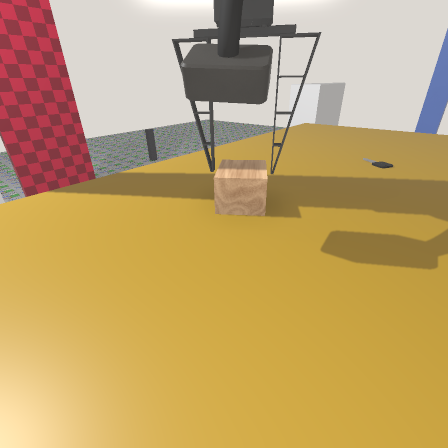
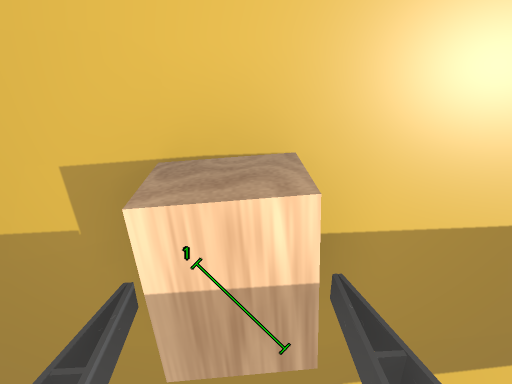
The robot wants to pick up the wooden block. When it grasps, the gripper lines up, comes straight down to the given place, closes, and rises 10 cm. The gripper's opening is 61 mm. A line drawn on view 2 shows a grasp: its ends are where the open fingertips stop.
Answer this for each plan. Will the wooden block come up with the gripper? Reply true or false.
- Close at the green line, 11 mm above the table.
false
